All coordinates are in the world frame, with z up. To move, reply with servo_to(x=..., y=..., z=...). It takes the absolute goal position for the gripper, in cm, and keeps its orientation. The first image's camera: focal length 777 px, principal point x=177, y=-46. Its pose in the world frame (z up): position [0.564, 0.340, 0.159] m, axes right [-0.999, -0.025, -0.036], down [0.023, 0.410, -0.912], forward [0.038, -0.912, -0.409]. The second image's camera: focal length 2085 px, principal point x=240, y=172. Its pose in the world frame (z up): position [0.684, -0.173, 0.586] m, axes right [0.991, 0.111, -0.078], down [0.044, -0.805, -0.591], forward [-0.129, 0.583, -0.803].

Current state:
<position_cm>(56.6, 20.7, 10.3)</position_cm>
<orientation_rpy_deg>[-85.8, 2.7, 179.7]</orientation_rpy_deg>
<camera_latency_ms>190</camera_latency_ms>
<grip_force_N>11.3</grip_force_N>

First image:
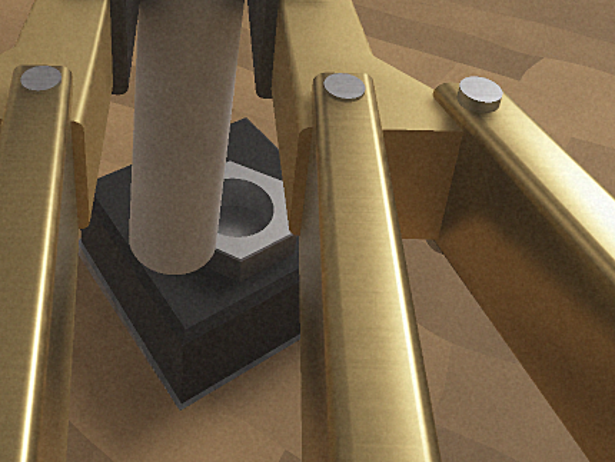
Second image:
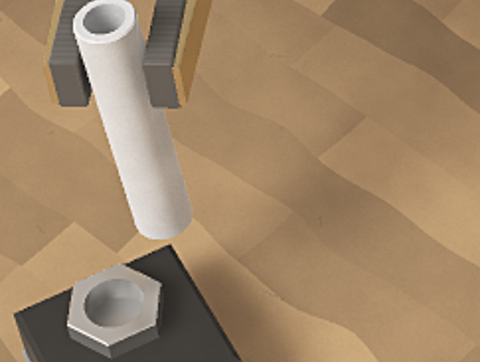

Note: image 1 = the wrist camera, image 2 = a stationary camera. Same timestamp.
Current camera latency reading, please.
190 ms
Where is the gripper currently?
(56.6, 20.7, 10.3)
